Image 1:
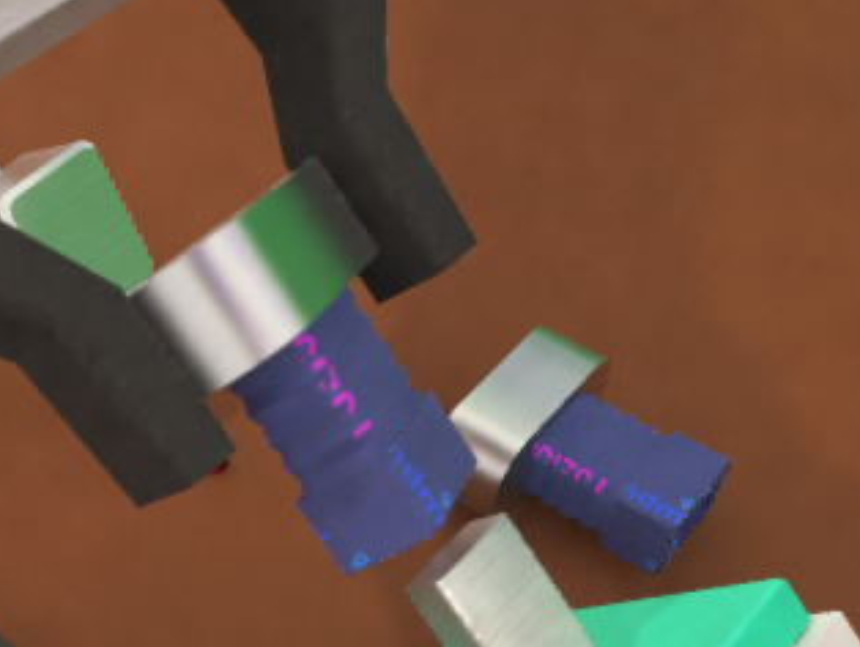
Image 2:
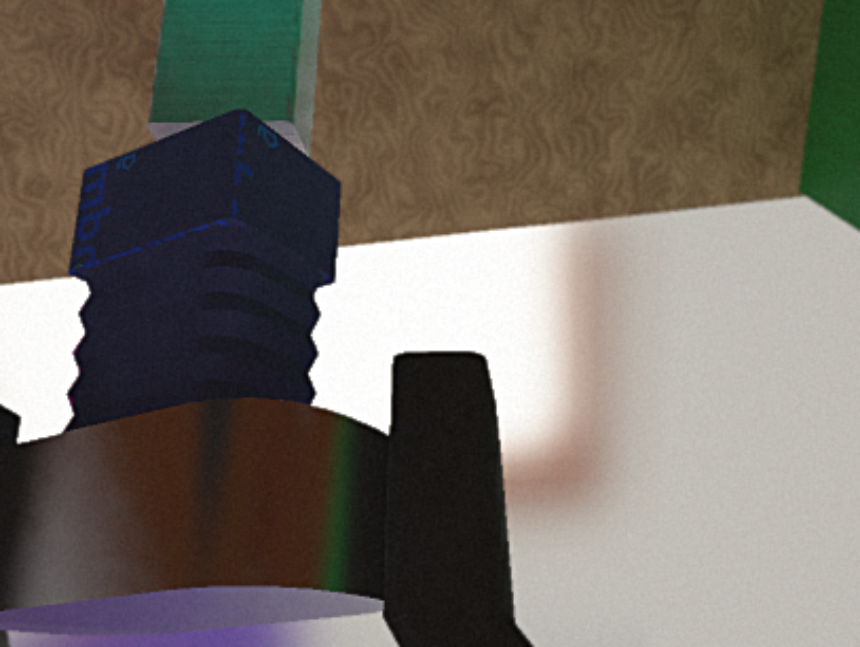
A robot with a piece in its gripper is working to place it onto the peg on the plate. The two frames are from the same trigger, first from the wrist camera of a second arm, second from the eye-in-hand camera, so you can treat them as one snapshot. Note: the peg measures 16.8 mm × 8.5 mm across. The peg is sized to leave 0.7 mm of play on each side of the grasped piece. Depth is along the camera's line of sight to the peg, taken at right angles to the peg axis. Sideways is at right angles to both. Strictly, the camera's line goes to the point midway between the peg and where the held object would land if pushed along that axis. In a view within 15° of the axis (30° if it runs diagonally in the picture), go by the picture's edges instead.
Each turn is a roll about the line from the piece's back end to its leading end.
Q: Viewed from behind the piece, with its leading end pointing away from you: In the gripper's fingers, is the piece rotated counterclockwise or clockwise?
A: Counterclockwise

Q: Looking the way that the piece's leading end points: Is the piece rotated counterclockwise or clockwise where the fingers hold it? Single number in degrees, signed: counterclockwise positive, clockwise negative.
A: 26
